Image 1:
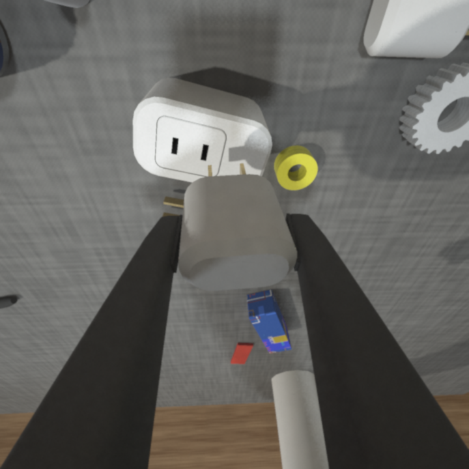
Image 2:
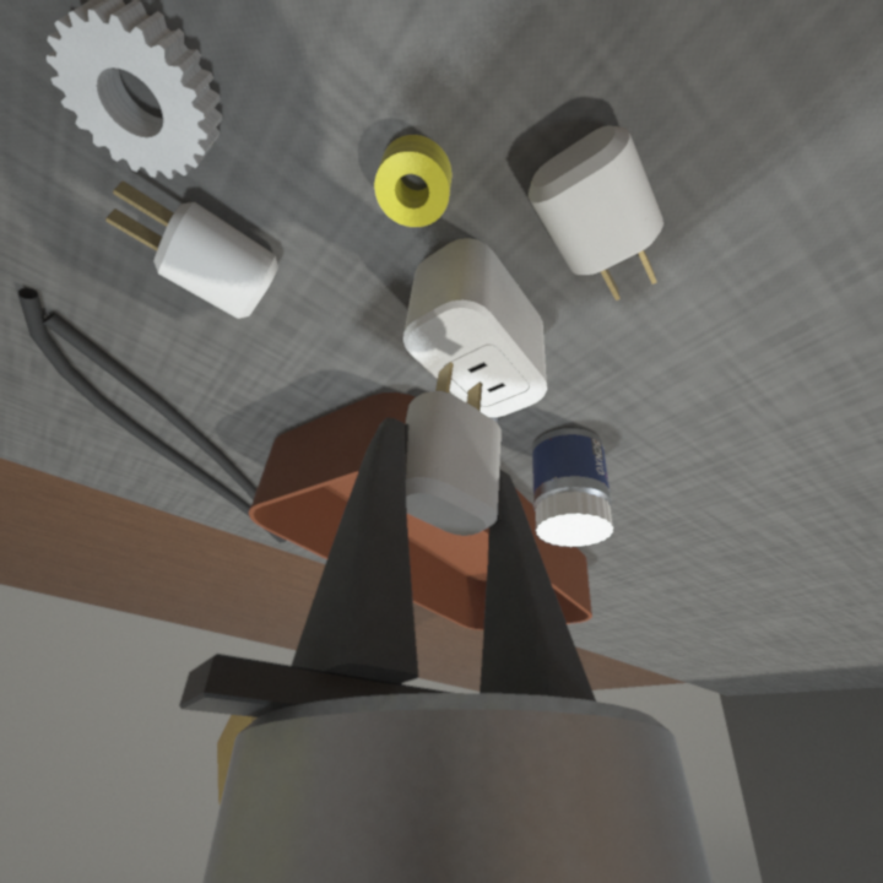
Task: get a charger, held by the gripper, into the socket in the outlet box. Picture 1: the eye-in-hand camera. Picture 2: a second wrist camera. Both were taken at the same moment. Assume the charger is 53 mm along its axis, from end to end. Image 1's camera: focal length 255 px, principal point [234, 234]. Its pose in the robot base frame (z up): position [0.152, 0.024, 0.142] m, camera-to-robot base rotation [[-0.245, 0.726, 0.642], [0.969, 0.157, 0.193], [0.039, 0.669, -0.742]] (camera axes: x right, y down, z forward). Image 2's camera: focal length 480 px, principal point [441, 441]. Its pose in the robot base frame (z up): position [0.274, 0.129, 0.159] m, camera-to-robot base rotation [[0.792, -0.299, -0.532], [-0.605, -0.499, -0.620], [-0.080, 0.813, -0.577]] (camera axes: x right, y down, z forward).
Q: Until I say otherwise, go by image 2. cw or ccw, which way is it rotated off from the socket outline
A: ccw

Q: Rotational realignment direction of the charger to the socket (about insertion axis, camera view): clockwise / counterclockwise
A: clockwise

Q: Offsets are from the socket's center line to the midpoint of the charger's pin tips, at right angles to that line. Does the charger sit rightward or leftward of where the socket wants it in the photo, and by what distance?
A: Leftward, 9.1 mm

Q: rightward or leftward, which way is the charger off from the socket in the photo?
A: leftward

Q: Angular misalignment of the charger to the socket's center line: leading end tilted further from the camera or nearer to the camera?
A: Further

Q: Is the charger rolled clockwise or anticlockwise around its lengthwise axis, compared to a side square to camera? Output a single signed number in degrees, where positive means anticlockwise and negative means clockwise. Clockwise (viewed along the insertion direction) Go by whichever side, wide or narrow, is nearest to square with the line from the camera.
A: -35

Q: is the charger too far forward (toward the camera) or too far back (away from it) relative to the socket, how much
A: too far forward, 12.8 mm
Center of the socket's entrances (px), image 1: [189, 149]
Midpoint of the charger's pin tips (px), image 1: [225, 170]
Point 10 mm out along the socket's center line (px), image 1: [187, 160]
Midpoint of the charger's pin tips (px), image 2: [461, 376]
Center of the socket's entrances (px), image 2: [487, 378]
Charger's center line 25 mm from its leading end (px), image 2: [453, 434]
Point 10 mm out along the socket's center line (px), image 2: [486, 398]
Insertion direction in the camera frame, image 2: [0.08, -0.81, 0.58]
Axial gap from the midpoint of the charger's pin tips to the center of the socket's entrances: 11.8 mm
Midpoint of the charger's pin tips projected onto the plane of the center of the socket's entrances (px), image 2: [463, 351]
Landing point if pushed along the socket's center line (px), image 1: [225, 157]
